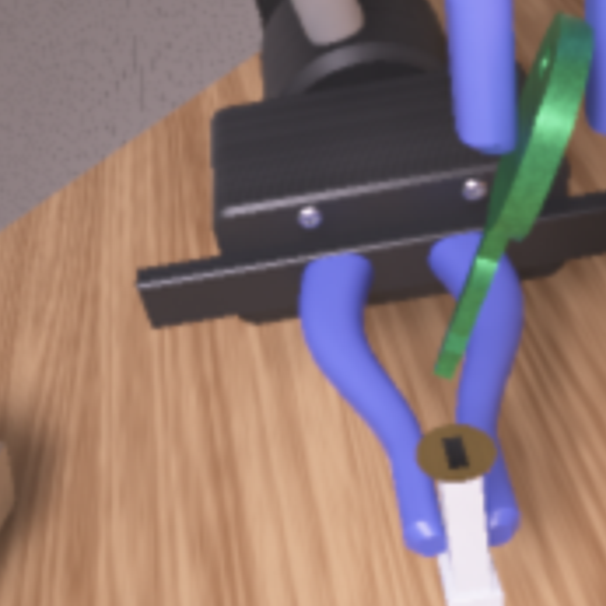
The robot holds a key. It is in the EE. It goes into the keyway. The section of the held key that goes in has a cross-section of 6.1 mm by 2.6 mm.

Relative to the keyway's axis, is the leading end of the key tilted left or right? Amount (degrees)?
Left, 22°
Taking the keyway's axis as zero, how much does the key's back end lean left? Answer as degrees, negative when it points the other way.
-22
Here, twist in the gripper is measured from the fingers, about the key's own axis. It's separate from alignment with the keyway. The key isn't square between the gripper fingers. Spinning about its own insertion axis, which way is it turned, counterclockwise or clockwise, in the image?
clockwise
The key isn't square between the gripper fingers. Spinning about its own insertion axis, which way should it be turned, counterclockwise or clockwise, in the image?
counterclockwise
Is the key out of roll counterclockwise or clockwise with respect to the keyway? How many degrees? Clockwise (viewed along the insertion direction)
Clockwise, 16°
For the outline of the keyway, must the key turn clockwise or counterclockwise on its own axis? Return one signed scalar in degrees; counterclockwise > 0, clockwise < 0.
16
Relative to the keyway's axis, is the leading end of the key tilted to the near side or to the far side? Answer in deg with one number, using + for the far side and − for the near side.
-2
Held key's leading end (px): (443, 373)
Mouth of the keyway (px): (455, 452)
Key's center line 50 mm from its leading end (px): (576, 25)
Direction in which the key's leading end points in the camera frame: [-0.23, 0.83, 0.51]
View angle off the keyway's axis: 45°
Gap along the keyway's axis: 16.8 mm
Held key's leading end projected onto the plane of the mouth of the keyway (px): (452, 460)
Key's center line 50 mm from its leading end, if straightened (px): (404, 21)
